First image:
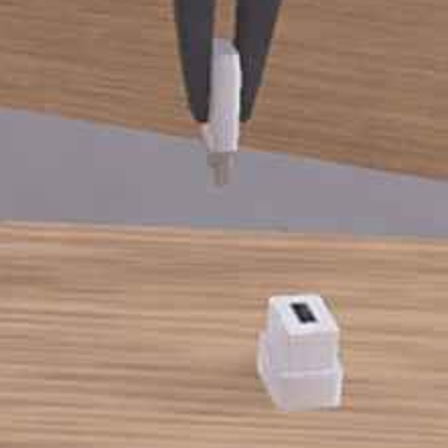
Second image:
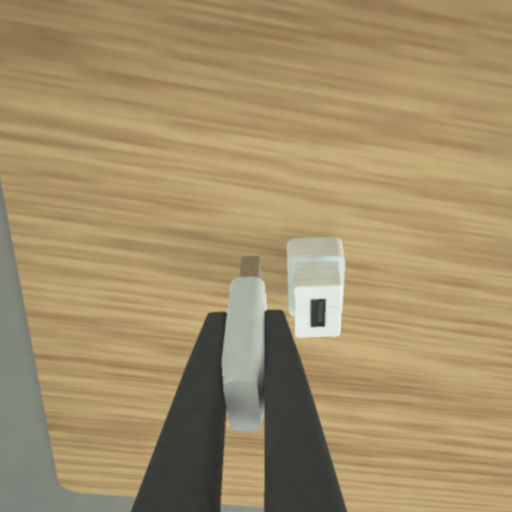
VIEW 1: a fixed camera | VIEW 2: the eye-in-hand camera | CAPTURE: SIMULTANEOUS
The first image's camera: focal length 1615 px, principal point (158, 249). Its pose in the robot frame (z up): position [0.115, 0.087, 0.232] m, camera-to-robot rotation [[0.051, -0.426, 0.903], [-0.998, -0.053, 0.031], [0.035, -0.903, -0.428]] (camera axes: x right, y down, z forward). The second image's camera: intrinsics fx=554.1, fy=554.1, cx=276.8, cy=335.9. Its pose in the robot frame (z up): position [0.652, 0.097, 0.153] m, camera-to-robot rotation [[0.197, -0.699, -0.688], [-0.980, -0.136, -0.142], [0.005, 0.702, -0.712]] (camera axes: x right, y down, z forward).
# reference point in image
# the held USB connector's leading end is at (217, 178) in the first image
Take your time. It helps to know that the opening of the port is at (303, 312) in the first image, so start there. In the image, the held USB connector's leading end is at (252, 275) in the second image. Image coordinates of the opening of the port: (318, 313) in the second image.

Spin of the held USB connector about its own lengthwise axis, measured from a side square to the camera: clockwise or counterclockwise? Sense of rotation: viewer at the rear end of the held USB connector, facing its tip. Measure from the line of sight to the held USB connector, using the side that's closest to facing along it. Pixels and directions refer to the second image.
counterclockwise
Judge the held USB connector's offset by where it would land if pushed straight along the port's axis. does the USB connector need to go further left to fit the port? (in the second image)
no
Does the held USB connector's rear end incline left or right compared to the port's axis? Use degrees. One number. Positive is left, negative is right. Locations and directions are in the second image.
+1
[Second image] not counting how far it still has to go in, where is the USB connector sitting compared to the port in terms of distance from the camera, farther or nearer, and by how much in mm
nearer, 38.4 mm
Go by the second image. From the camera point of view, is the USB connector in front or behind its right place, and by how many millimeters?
In front, 38.4 mm
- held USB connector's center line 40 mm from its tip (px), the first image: (222, 52)
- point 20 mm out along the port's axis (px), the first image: (308, 250)
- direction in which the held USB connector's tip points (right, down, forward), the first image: [-0.02, 0.90, 0.43]
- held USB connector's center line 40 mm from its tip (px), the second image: (243, 400)
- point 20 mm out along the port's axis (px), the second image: (321, 357)
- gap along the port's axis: 27.1 mm
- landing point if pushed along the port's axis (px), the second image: (254, 215)
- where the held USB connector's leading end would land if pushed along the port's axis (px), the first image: (213, 259)
